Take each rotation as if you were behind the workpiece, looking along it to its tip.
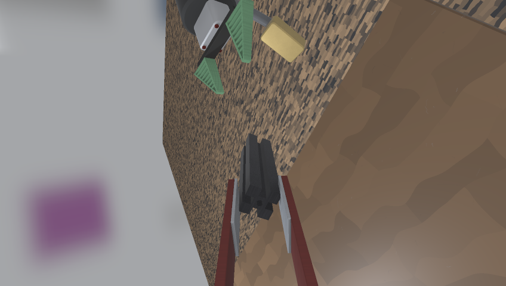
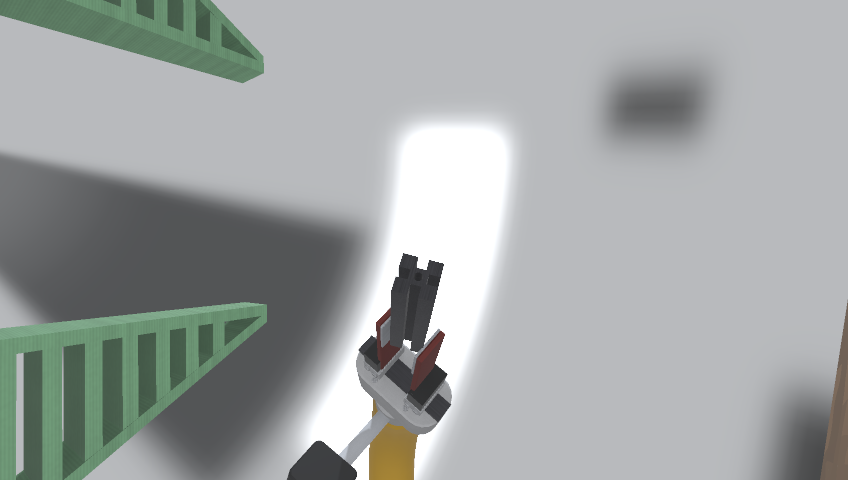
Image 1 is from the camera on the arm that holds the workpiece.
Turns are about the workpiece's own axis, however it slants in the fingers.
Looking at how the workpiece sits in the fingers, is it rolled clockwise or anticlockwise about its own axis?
clockwise
